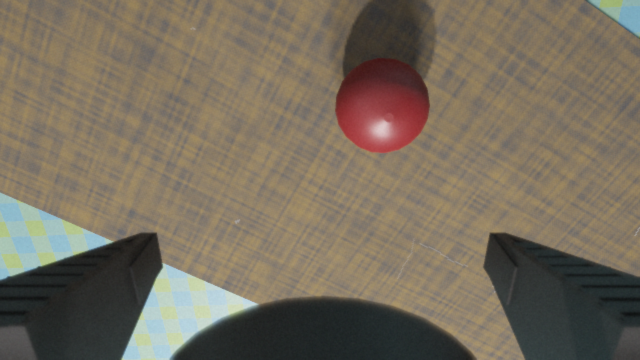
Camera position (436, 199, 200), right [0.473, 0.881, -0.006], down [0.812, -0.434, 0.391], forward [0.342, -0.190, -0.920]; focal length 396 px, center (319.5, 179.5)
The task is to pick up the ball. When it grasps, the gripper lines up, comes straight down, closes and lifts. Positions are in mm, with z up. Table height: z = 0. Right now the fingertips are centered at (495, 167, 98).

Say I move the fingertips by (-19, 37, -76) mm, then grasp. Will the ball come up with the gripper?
Yes.

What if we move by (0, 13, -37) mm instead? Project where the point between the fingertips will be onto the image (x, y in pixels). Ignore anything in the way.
(351, 184)

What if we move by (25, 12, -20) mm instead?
(383, 256)

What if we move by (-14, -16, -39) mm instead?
(269, 185)
